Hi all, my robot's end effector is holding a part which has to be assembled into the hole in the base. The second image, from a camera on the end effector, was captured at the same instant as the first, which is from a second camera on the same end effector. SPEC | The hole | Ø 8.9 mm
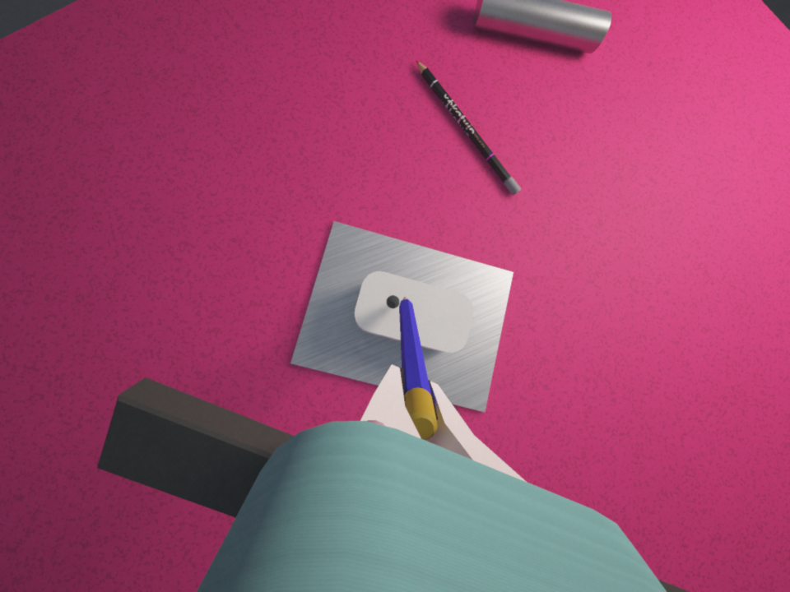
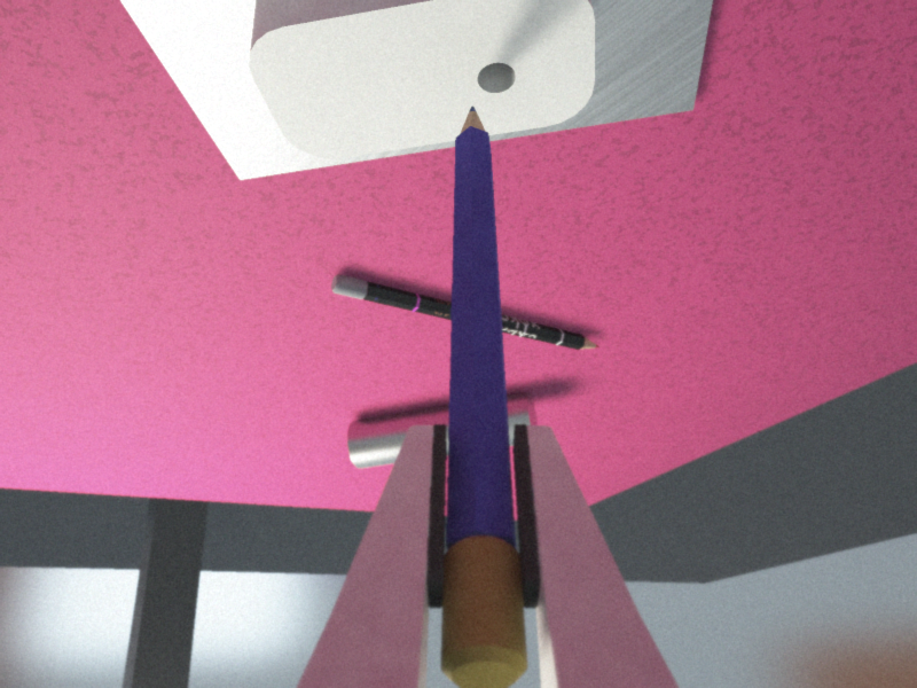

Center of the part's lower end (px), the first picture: (404, 297)
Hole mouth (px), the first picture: (392, 301)
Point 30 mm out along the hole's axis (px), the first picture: (398, 295)
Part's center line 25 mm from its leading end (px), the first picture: (406, 307)
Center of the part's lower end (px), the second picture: (472, 107)
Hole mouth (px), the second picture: (496, 78)
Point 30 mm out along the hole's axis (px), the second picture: (507, 179)
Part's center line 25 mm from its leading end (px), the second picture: (473, 155)
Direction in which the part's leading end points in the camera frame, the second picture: [0.00, -0.65, 0.76]
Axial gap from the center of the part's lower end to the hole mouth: 3.4 mm
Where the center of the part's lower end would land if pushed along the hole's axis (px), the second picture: (471, 97)
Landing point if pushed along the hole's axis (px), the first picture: (404, 297)
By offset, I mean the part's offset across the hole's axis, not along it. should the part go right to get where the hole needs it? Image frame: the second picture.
yes
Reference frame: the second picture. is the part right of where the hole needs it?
no
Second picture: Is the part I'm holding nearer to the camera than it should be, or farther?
It's farther than it should be.
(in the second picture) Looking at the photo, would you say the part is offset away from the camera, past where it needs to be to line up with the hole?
Yes
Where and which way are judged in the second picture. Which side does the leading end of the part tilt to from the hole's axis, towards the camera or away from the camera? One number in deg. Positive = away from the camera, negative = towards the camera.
22
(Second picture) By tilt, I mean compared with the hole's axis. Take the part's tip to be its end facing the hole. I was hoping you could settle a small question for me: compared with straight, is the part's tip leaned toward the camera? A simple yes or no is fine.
No
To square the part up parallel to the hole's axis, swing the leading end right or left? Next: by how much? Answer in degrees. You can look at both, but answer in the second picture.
1° left
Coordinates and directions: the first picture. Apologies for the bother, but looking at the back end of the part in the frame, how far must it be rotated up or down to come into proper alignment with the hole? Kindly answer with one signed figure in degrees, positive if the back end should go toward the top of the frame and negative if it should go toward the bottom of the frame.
+22°
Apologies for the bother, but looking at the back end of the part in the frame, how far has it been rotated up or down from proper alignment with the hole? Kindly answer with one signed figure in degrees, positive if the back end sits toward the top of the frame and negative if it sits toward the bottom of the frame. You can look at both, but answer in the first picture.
-22°
